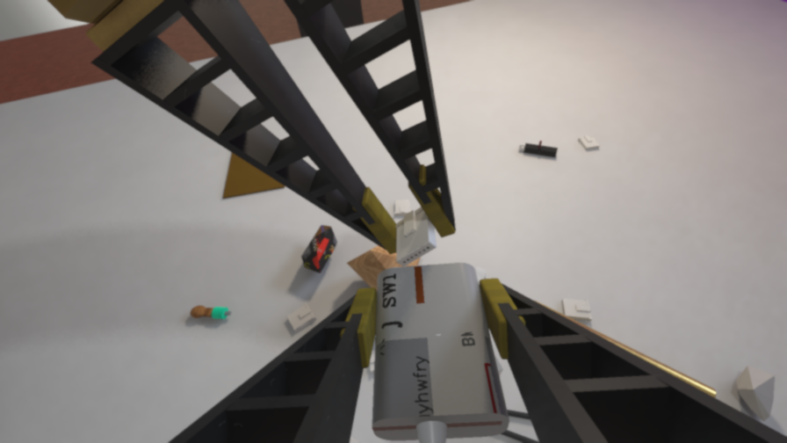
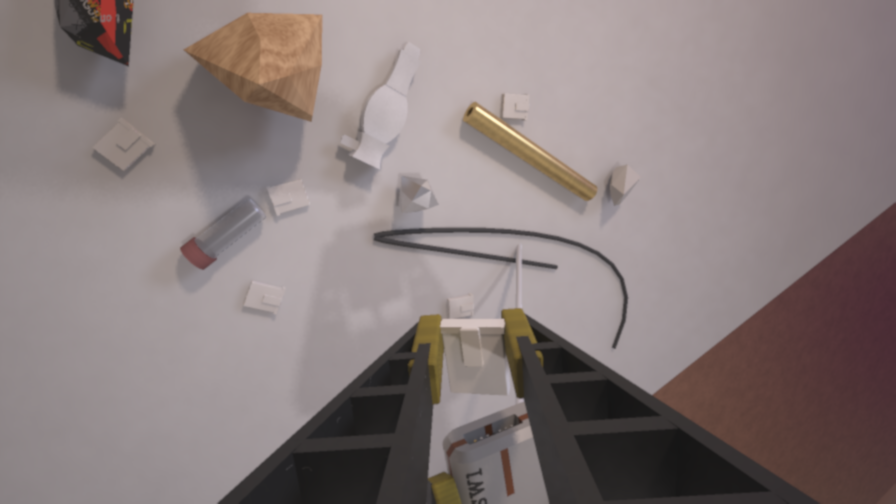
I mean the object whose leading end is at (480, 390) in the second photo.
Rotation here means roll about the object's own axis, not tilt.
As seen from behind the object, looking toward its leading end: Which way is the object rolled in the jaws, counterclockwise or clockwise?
clockwise

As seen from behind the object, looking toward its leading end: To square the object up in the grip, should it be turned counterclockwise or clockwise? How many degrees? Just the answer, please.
counterclockwise, 15°

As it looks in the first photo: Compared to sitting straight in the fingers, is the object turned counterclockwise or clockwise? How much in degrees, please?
counterclockwise, 15°

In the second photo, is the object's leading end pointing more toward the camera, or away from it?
away

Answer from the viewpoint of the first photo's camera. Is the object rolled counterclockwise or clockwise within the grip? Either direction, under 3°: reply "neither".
counterclockwise
